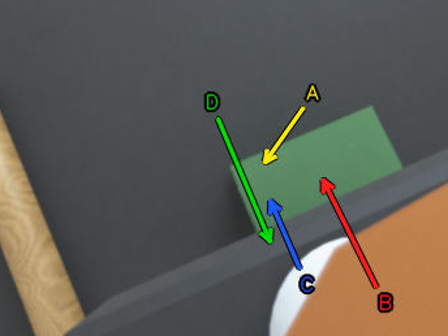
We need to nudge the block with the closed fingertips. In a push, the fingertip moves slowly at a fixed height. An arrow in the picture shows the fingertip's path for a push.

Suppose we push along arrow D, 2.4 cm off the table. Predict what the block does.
It slides, and turns counterclockwise by about 55° (seen from above).
